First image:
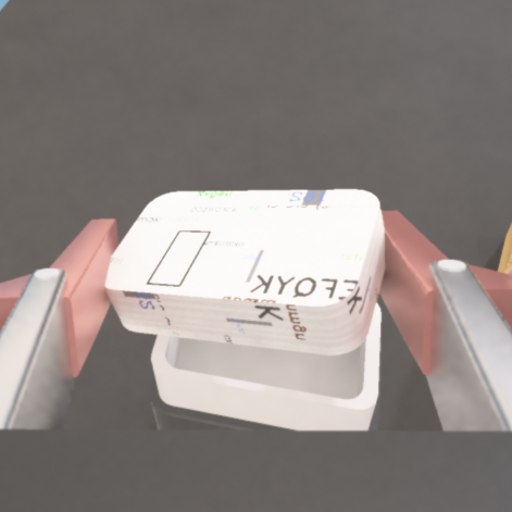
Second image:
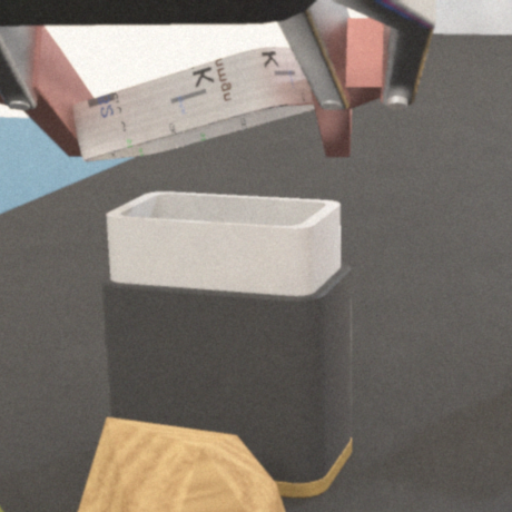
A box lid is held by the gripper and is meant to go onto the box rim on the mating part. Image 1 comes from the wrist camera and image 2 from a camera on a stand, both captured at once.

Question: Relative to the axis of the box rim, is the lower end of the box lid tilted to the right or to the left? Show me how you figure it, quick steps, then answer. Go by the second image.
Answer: Lower end at (206, 132)
10 mm back along its center line: (197, 94)
If it were straight, that would be at (205, 93)
The difference has a component of 7.8 px to the left
At about 3.94 px/mm, that's 7.8 / 3.94 = 2.0 mm
Its upper end leans asin(2.0 / 10) = 12° that way, so its lower end points to the right
=> Right

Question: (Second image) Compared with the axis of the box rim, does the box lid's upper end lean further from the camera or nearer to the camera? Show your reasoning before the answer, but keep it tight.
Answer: Lower end at (206, 132)
10 mm back along its center line: (197, 94)
If it were straight, that would be at (205, 93)
The difference has a component of 1.2 px further from the camera
At about 0.52 px/mm, that's 1.2 / 0.52 = 2.3 mm
Its upper end leans asin(2.3 / 10) = 13° that way, so its lower end points nearer to the camera
=> Further

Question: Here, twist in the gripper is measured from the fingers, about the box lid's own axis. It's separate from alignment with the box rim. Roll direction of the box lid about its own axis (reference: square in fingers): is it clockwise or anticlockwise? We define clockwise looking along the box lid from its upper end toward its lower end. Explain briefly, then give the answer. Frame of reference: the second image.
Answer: Across its lower end, its midline runs from (114, 159) to (307, 104)
Square in the fingers, that would run from (96, 159) to (319, 105)
So it's rolled about 21° clockwise
=> Clockwise

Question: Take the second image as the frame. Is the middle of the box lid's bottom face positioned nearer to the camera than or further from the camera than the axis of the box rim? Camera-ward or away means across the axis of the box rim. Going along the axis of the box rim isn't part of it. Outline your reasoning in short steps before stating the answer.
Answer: The second image: lower end at (206, 132), box rim at (224, 208)
The first image: lower end at (250, 284), box rim at (267, 333)
Let g be the gap along the axis, d the offset away from the second image's camera, and s the offset to the right in the second image
s ≈ -3.8 mm
In the second image it looks 19.5 mm out along the axis: 0.98 g + 0.22 d = 19.5
In the first image it looks 11.2 mm out along the axis: 0.53 g + 0.82 d + 0.21 s = 11.2
Solving: g = 19.4 mm, d = 2.1 mm
=> Further

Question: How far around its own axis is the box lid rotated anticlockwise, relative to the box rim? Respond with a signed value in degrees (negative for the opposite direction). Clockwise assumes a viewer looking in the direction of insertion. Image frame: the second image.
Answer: -8
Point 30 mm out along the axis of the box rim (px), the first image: (268, 261)
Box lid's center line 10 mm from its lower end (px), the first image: (239, 253)
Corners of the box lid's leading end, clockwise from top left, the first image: (173, 232), (393, 237), (362, 360), (112, 329)
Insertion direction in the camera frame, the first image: [0.09, 0.69, 0.72]
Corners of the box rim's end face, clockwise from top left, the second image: (99, 216), (151, 191), (344, 201), (308, 229)
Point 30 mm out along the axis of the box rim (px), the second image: (220, 92)
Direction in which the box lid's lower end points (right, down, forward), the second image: [0.23, 0.97, 0.10]
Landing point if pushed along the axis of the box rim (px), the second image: (209, 207)
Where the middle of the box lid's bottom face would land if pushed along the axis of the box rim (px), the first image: (250, 329)

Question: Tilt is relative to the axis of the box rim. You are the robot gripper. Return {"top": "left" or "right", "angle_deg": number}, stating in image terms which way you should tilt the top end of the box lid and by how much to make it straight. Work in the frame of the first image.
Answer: {"top": "right", "angle_deg": 14}

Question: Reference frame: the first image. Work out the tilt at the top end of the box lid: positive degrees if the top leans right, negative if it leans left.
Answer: -14°

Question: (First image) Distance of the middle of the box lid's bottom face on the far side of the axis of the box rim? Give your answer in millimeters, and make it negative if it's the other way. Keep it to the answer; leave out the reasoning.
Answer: +1.1

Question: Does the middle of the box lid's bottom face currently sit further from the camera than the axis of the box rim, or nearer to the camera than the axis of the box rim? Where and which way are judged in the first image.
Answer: Further
